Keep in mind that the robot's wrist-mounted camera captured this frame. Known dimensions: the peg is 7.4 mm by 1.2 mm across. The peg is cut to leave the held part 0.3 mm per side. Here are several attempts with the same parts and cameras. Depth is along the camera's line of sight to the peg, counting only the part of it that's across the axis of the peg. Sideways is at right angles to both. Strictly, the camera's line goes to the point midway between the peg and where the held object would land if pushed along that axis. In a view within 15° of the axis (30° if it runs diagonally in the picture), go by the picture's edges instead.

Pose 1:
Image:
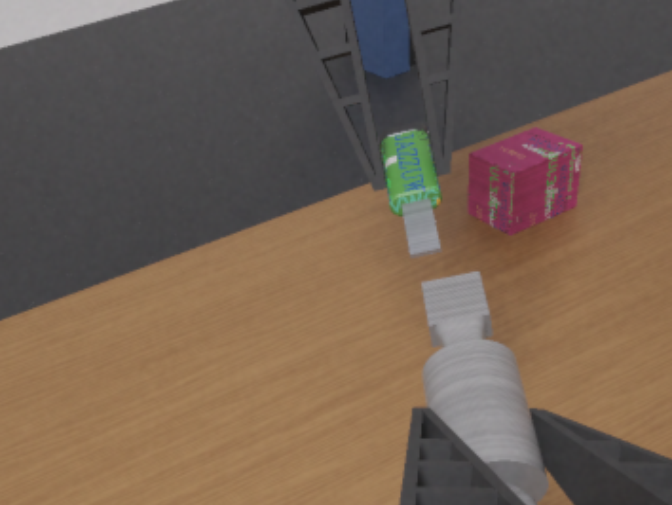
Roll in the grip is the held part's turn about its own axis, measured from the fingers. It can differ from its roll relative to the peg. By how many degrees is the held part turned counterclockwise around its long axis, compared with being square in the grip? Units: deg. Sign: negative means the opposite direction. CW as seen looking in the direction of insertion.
+18
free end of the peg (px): (425, 253)
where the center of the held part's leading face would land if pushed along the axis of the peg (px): (441, 240)
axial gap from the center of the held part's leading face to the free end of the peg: 16.7 mm

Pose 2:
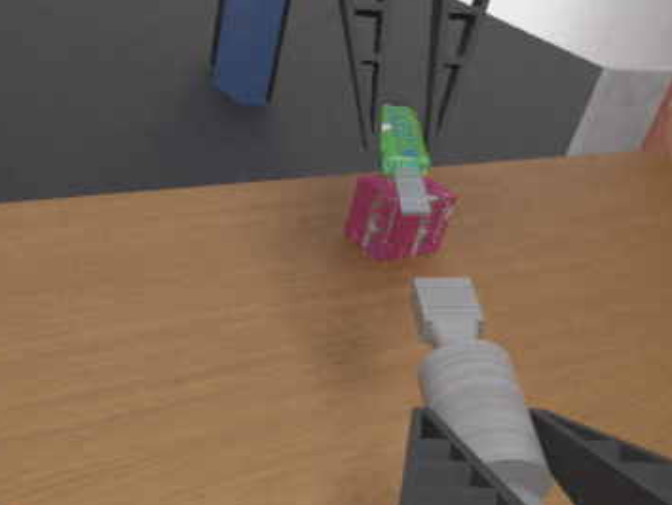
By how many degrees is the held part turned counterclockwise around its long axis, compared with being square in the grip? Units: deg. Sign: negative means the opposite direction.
0
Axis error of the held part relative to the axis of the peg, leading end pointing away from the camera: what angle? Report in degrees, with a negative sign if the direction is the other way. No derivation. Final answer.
-1
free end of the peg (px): (416, 213)
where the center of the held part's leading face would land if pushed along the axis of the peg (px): (417, 202)
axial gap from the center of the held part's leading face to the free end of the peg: 33.9 mm

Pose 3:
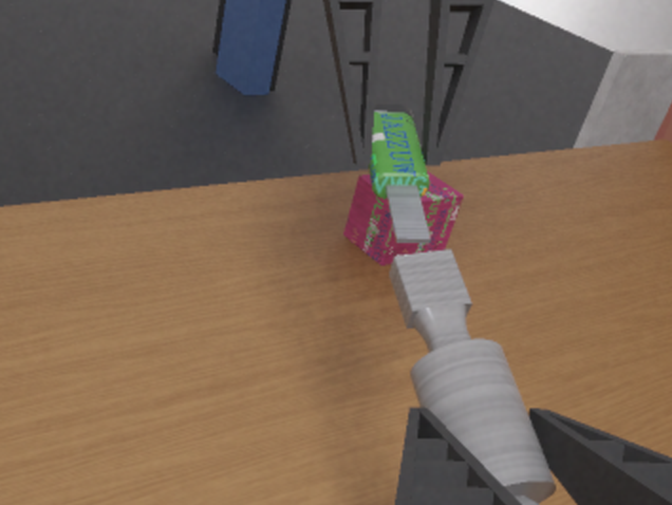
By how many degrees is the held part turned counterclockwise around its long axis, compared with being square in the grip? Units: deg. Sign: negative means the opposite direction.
-1
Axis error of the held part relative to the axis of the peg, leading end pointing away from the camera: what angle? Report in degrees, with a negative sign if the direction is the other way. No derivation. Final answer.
-16
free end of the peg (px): (413, 241)
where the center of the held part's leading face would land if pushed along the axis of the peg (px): (415, 245)
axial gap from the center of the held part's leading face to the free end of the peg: 5.7 mm

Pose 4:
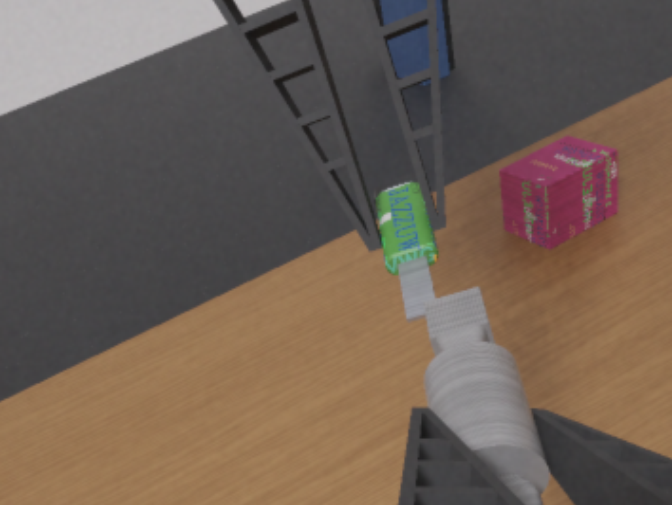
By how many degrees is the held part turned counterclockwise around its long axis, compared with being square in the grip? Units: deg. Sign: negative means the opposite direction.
+23
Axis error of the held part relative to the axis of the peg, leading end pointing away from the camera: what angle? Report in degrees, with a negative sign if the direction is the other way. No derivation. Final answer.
+7
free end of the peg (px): (422, 316)
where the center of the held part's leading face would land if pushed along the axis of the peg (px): (453, 303)
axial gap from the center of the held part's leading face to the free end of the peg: 0.5 mm

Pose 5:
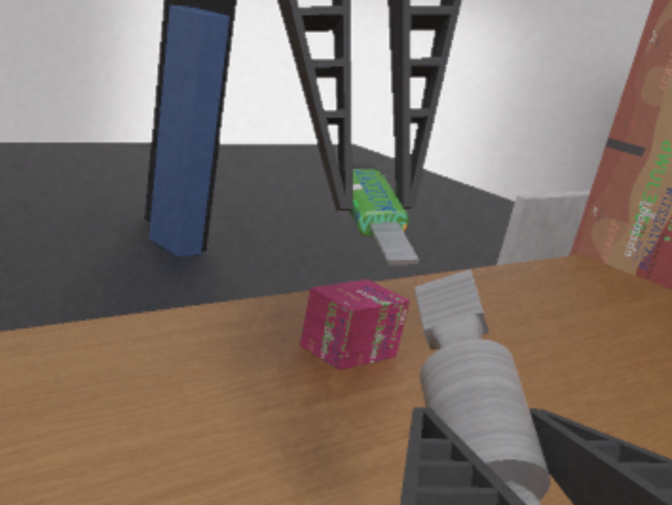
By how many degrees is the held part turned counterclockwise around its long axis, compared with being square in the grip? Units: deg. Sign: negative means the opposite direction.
+25
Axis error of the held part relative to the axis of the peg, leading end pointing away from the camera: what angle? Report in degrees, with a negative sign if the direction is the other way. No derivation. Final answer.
-6
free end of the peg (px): (403, 262)
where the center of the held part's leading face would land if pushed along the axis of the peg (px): (428, 258)
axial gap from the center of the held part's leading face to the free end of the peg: 14.1 mm

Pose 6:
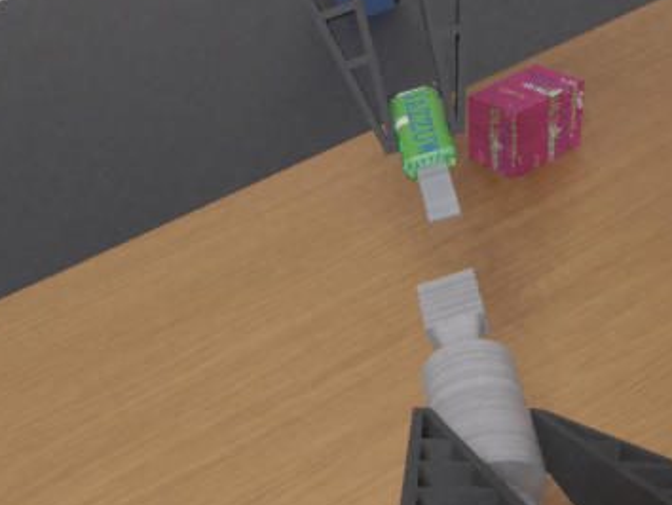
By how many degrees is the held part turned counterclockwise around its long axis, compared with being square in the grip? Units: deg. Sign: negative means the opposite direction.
+26
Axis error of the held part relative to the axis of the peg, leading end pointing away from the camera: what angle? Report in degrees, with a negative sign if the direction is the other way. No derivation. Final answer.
+3
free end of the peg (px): (445, 219)
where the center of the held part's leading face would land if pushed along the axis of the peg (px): (434, 235)
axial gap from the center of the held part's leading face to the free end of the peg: 17.5 mm

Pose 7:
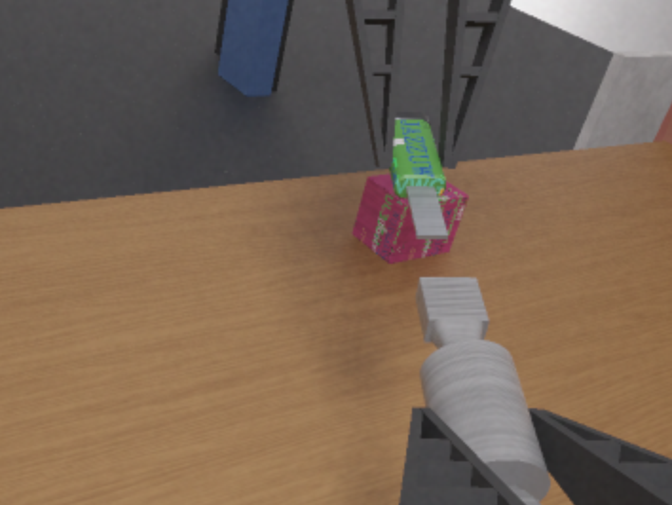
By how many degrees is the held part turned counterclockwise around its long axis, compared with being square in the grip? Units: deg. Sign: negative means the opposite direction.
0
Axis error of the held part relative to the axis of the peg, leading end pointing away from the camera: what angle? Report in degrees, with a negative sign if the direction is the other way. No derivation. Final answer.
0
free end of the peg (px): (432, 237)
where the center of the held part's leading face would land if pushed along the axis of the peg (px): (432, 237)
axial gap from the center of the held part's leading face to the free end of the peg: 18.6 mm
